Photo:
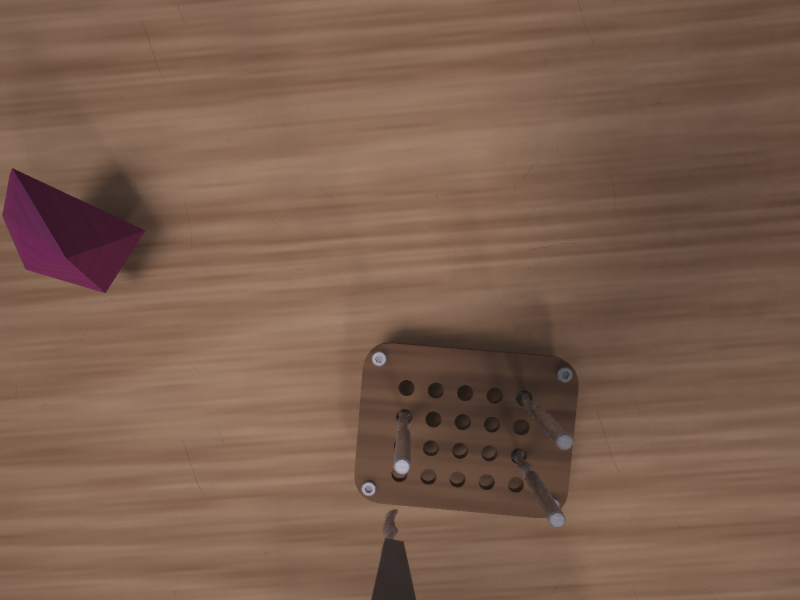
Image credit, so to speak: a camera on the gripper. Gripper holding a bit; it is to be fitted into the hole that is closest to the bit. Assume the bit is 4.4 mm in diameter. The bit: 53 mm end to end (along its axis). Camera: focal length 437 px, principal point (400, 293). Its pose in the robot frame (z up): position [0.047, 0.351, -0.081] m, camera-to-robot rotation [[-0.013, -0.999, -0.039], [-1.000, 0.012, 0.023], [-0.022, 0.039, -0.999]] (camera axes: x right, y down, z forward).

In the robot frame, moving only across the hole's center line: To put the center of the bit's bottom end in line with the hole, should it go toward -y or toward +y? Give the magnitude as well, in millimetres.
-y, 1.7 mm

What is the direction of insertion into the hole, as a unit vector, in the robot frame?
[0.00, 0.00, -1.00]

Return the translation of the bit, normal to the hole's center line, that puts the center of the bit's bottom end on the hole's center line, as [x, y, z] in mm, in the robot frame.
[0.2, -1.7, 0.0]

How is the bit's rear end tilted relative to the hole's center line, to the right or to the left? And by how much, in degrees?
right, 1 deg

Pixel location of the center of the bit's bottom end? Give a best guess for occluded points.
(391, 513)

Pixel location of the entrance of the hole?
(399, 474)

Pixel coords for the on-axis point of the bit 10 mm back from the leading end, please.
(390, 532)

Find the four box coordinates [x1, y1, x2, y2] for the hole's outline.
[391, 466, 407, 482]

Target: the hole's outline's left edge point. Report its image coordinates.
(391, 473)

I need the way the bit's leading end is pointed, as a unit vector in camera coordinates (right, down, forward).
[0.01, 0.00, 1.00]

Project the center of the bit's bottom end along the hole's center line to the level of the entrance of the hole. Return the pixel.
(394, 474)
